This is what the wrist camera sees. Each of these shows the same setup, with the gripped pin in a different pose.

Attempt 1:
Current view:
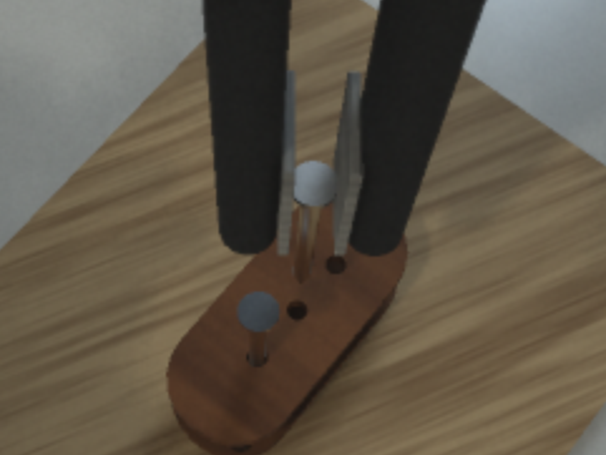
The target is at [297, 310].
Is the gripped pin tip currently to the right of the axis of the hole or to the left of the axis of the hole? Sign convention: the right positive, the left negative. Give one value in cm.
0.0
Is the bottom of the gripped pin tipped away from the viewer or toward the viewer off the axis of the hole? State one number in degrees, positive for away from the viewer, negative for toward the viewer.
0
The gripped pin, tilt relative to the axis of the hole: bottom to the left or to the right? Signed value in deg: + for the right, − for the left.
0
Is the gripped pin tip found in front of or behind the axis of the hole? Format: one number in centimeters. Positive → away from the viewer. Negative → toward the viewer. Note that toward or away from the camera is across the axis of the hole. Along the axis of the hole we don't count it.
0.0
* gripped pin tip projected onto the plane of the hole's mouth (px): [297, 310]
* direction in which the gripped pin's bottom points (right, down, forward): [-0.02, 0.28, 0.96]
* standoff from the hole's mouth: 1.3 cm

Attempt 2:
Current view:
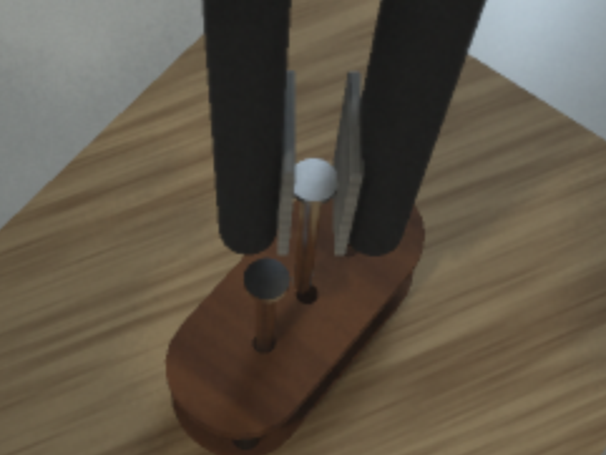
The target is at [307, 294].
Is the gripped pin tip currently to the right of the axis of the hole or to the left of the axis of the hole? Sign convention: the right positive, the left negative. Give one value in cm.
-0.1
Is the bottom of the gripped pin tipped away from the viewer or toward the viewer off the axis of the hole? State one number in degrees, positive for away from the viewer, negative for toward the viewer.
0
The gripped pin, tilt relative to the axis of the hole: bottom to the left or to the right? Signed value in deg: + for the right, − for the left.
0
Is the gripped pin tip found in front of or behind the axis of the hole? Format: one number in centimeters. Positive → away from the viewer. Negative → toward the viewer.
0.0
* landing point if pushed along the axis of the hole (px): [300, 295]
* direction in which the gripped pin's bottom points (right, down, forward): [-0.02, 0.35, 0.93]
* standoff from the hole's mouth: 0.0 cm

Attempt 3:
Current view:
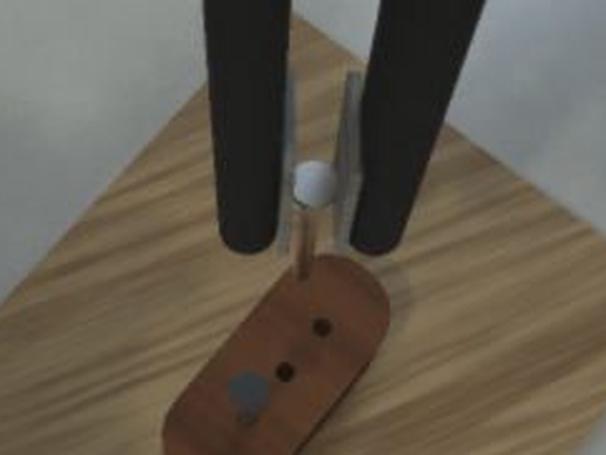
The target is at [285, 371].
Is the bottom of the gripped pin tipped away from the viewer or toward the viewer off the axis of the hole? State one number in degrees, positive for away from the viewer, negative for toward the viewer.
-3
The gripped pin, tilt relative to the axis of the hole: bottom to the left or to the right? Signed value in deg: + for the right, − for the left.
+1
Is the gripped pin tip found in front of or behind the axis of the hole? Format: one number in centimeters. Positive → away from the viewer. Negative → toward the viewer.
+0.9
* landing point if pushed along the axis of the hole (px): [292, 325]
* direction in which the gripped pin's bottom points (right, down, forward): [-0.02, 0.28, 0.96]
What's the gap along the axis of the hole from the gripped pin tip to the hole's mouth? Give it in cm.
Unclear when looking along the axis: about 1.2 to 3 cm. A side view would settle it.

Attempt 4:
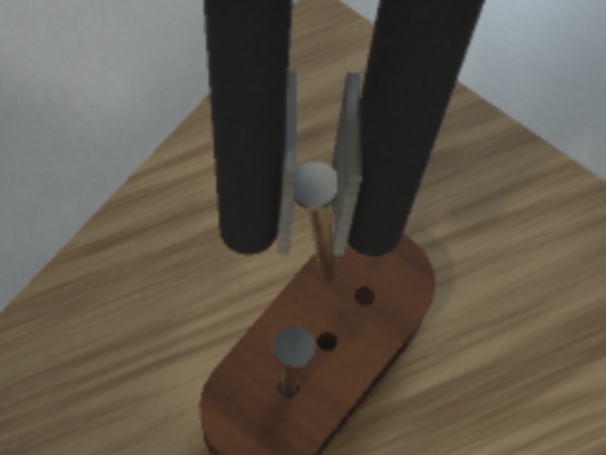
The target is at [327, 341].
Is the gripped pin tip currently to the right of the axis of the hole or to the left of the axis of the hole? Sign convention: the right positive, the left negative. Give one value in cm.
-0.2
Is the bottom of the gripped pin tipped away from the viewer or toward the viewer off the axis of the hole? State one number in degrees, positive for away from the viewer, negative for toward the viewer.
+2
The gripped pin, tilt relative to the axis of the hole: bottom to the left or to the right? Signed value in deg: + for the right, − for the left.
+8
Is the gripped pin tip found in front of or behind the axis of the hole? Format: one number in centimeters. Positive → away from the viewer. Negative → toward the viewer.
+0.4
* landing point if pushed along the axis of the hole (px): [323, 318]
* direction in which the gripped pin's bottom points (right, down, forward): [0.12, 0.28, 0.95]
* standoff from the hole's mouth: 1.7 cm

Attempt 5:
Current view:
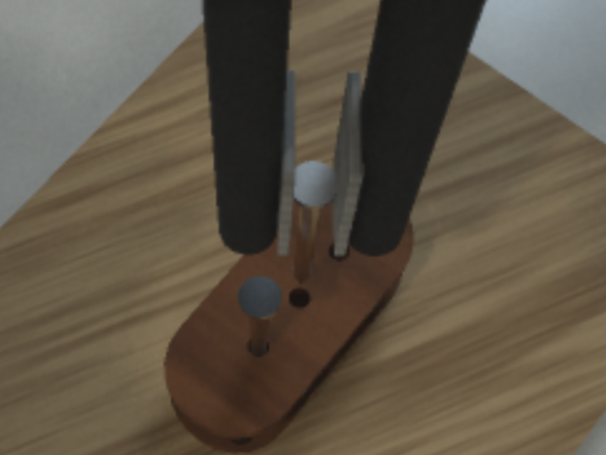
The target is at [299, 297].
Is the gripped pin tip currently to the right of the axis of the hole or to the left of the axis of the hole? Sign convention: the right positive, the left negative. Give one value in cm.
0.0
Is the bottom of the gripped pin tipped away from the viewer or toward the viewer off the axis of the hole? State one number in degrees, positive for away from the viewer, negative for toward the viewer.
0
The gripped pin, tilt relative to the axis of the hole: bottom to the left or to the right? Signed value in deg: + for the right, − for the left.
0
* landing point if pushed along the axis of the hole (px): [298, 297]
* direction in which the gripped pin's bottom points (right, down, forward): [-0.02, 0.28, 0.96]
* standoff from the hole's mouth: 0.7 cm

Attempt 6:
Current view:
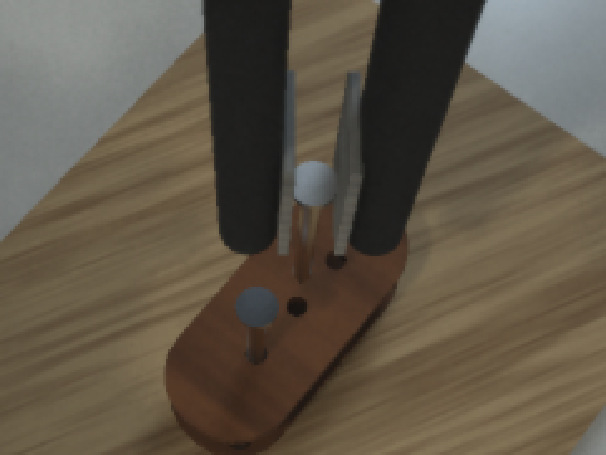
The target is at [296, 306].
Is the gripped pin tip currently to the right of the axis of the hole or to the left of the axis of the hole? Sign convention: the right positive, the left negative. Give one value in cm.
0.0
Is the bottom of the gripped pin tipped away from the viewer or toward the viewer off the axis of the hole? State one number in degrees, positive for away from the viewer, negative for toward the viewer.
0
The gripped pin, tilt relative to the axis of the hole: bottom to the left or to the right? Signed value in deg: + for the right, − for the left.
0
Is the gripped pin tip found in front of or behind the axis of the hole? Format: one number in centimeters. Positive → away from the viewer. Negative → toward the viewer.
0.0
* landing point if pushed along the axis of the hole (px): [297, 305]
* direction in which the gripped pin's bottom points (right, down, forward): [-0.02, 0.28, 0.96]
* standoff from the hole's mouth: 1.0 cm

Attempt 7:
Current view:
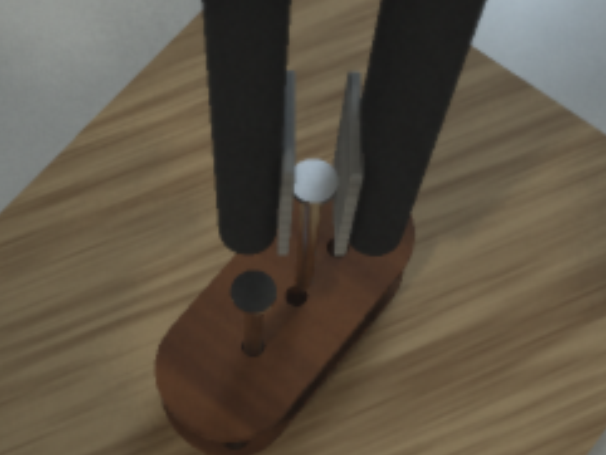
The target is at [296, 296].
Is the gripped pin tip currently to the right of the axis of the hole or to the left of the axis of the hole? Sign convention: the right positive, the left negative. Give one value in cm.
+0.1
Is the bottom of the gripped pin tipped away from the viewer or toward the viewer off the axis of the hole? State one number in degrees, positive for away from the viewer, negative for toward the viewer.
-2
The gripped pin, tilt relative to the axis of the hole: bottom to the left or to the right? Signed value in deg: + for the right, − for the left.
+1
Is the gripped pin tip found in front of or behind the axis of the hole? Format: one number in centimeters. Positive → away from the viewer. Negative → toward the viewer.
+0.1
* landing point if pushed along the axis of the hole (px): [302, 292]
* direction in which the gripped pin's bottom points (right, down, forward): [-0.02, 0.34, 0.94]
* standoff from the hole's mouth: 0.0 cm

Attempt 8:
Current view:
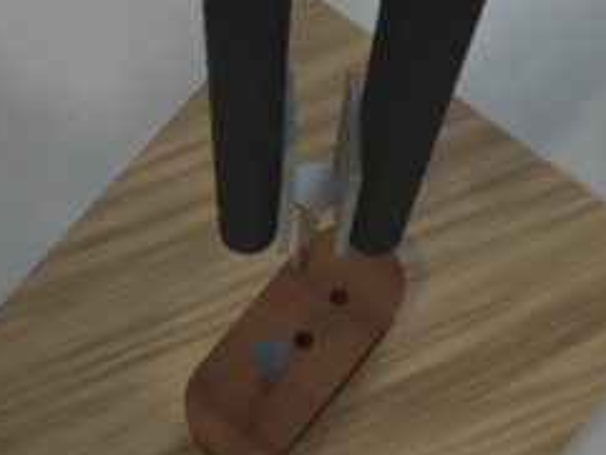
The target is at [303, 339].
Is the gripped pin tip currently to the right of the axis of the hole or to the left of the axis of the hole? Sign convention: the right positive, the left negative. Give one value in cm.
-0.2
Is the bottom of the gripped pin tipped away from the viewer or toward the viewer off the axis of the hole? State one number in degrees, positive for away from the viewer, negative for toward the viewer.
0
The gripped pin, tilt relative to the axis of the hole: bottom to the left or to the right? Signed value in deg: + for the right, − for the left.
0
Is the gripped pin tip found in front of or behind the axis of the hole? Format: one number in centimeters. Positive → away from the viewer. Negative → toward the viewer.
+0.3
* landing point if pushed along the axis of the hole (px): [293, 323]
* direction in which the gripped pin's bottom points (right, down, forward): [-0.02, 0.23, 0.97]
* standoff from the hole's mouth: 2.8 cm
